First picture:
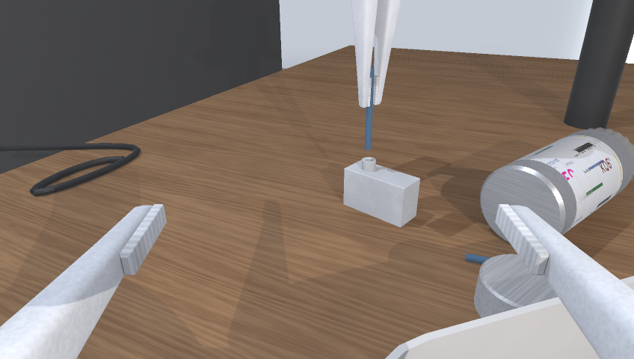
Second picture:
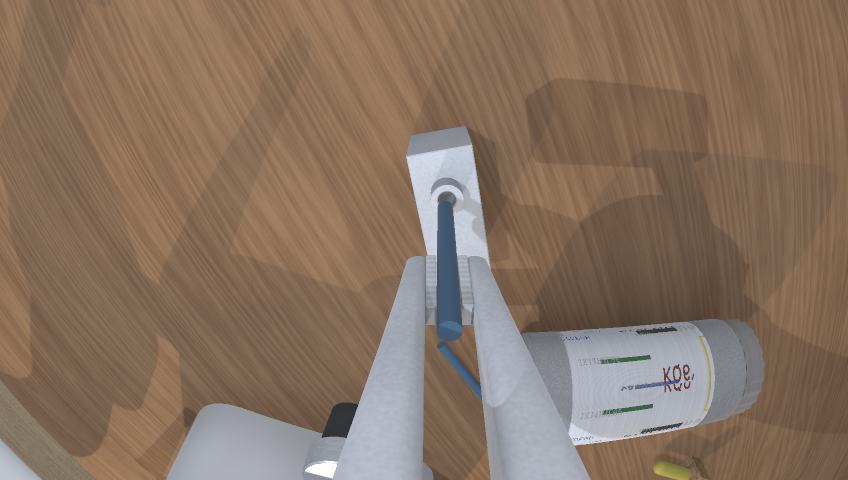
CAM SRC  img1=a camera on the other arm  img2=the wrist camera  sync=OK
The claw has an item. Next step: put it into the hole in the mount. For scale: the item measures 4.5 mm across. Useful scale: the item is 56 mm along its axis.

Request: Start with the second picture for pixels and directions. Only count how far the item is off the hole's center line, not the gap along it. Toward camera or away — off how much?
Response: 0.9 mm toward the camera.
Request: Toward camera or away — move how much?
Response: 0.9 mm away from the camera.
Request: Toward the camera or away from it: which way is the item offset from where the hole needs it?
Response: Toward
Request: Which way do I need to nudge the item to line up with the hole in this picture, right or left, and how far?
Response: Right, 0.7 mm
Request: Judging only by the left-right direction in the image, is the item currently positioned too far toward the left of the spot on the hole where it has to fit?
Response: Yes
